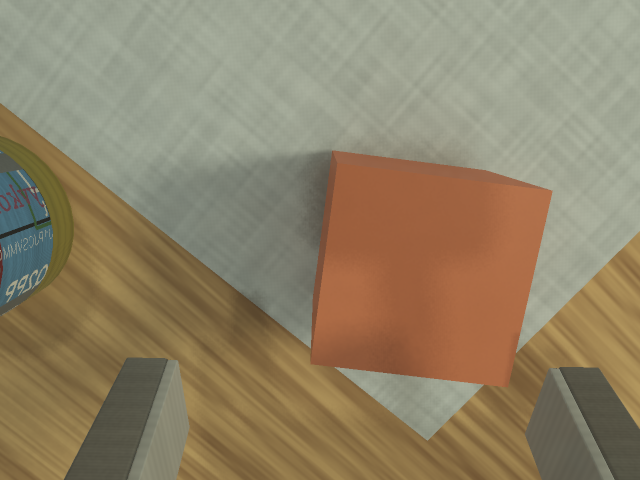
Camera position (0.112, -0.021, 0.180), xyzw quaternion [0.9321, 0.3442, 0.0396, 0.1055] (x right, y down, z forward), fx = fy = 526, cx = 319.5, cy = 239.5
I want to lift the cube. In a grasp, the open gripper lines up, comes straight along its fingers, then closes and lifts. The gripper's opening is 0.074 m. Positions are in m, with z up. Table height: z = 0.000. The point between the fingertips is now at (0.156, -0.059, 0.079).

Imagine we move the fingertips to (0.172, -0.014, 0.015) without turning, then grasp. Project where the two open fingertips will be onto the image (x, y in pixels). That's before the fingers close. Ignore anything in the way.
(360, 226) and (590, 231)

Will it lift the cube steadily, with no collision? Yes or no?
No

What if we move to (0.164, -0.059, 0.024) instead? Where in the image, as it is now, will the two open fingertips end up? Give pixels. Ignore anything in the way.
(248, 320) and (483, 325)

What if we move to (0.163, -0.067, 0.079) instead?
(192, 440) and (535, 447)
